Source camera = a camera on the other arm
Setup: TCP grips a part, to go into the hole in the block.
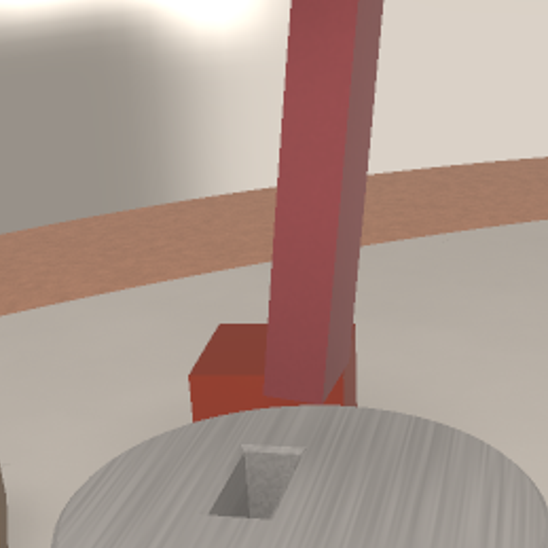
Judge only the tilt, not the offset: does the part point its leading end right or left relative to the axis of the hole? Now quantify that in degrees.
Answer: Left, 7°
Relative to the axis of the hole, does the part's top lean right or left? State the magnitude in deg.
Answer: Right, 7°
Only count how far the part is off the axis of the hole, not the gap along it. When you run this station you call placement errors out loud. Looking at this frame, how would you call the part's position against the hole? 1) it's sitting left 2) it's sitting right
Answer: 2
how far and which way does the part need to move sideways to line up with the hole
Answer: 8.0 mm left
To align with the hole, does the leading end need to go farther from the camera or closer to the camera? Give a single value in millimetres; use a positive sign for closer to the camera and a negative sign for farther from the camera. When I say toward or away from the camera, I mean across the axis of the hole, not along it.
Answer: +9.9
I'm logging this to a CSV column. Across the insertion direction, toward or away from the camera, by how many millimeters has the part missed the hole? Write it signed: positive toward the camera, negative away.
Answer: -9.9
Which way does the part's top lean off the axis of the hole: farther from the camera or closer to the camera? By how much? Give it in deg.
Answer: Farther, 2°
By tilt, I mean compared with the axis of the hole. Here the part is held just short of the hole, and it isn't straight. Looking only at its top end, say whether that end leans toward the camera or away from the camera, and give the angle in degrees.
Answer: Away from the camera, 2°
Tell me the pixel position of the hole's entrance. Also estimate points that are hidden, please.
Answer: (255, 479)
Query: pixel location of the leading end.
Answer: (308, 377)
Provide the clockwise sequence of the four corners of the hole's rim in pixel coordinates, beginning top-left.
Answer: (244, 446), (299, 449), (268, 516), (206, 511)
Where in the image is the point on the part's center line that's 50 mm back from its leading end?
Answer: (339, 5)
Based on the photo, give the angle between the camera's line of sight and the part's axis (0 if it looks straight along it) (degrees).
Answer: 70°
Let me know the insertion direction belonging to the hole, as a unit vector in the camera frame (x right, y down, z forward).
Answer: [0.04, 0.86, 0.50]
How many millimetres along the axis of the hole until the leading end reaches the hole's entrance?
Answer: 9.9 mm
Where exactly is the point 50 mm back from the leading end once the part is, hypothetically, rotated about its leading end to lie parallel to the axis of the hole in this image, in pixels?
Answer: (292, 4)
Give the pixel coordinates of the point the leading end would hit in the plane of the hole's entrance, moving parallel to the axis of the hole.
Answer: (311, 442)
